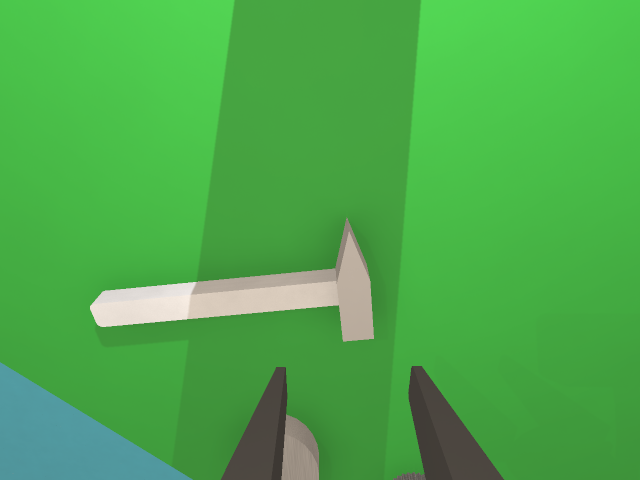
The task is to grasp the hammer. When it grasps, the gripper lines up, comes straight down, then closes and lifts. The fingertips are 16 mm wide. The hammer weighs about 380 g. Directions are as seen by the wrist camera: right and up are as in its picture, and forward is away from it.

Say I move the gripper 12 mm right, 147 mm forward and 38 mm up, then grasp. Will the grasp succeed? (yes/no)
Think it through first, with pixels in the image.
Open fingertips: (319, 258) and (381, 257)
Their height above the table: 13 mm
Way in: clear.
The fingers overlap it by 11 mm from their tips.
Width at the pads: 21 mm
Once gripped, the pads press on it about 15° from head-on.
Weight: about 380 g
Center of mass: (337, 291), 31 mm horizontally from the middle of where it's gripped
The pads can hold that.
Answer: yes
